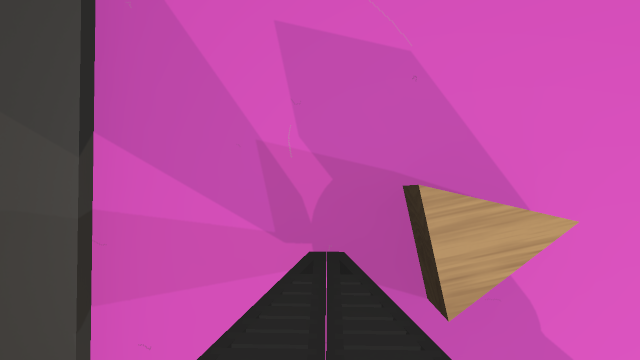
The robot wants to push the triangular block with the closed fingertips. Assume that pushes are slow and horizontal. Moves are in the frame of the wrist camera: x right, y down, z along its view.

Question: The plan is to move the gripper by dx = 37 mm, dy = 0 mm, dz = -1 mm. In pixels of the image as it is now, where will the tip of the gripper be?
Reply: (460, 265)

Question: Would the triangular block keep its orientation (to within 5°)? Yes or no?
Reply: No
